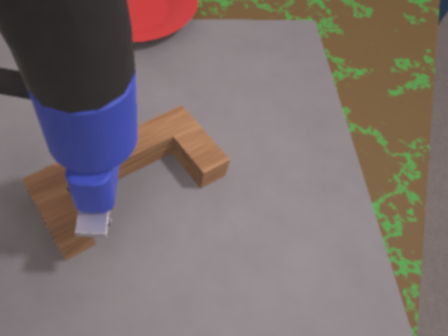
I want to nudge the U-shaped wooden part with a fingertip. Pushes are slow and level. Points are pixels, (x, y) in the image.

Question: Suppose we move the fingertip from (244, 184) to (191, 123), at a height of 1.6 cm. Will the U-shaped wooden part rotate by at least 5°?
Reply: Yes.
